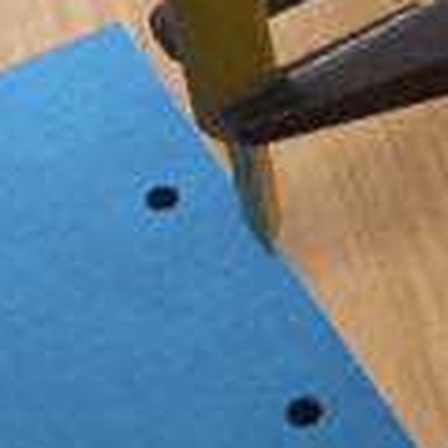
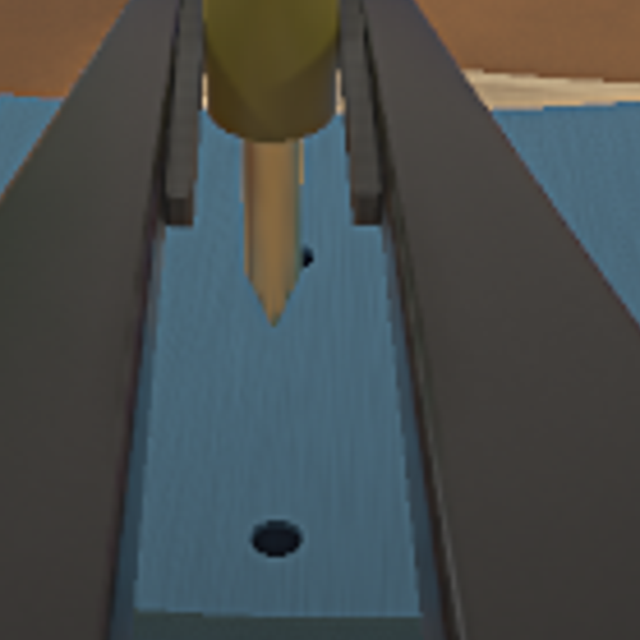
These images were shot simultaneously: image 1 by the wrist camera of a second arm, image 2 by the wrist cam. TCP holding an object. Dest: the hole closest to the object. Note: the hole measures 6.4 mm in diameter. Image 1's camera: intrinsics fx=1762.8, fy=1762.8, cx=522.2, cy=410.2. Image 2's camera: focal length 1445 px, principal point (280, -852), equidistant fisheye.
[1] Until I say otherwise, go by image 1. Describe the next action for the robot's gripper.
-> It's lined up and straight, so guide it straight in.
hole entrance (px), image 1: (304, 411)
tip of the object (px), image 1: (270, 254)
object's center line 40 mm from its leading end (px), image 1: (229, 67)
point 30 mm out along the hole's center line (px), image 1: (282, 307)
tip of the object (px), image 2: (273, 323)
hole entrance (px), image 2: (276, 538)
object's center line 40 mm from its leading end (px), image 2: (271, 40)
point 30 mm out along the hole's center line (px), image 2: (274, 398)
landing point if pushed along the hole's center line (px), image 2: (276, 538)
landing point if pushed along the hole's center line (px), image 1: (304, 411)

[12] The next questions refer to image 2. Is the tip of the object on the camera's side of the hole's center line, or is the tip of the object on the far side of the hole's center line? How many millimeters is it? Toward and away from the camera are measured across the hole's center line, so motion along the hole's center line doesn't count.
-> 0.0 mm

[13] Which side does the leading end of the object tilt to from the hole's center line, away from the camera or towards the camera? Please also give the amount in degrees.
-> 0°
